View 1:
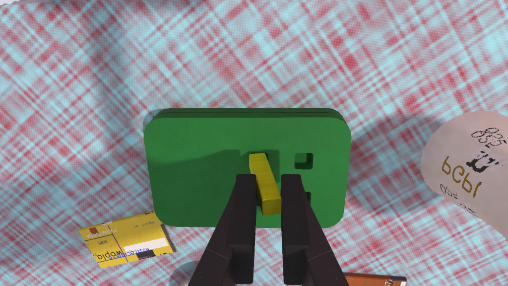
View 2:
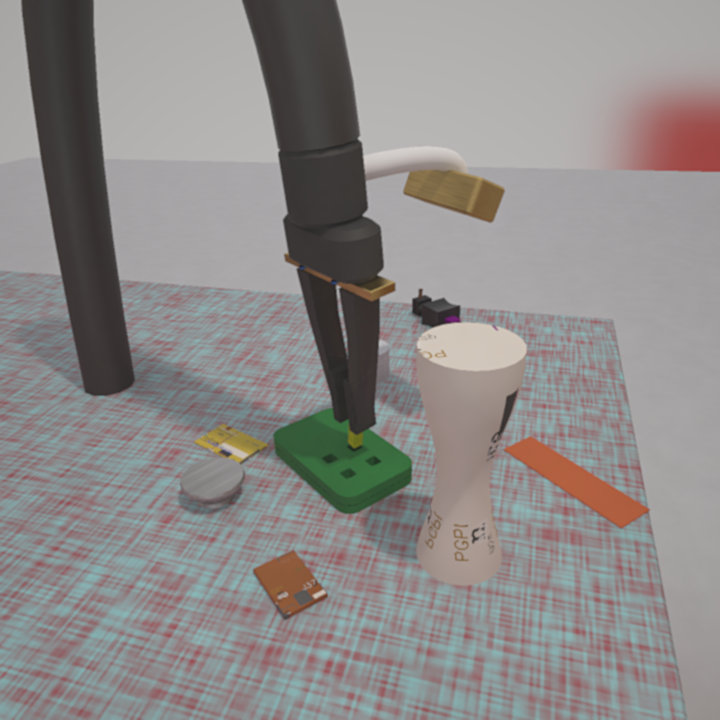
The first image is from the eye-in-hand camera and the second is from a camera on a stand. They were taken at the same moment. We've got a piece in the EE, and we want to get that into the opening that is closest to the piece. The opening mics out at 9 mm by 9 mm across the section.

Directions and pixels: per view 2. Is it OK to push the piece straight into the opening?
No. Swing the piece's rear end 3° left and 11° to the far side, pivoting on its tip. Move the piece 0.6 mm left and 1.6 mm to the near side. Then slide it straight in.
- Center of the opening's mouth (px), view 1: [259, 161]
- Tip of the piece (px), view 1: [257, 160]
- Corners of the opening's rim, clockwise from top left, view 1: [249, 152], [268, 152], [268, 169], [250, 169]
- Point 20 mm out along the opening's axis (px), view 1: [258, 181]
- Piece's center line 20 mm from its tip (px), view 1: [264, 182]
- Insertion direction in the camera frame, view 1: [0.04, -0.40, 0.92]
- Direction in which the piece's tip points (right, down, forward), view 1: [-0.15, -0.45, 0.88]
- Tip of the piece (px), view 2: [355, 443]
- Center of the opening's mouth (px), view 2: [354, 446]
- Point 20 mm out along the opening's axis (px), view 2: [353, 423]
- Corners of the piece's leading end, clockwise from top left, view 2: [347, 442], [356, 437], [362, 444], [354, 448]
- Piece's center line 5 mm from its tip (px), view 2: [355, 438]
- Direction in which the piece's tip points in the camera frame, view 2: [-0.04, 0.78, 0.62]
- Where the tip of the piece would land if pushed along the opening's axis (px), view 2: [355, 445]
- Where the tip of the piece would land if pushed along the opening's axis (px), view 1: [257, 158]
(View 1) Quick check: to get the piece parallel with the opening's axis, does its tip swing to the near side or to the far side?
Far side
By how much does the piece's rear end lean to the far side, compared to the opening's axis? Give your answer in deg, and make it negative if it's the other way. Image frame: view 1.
3
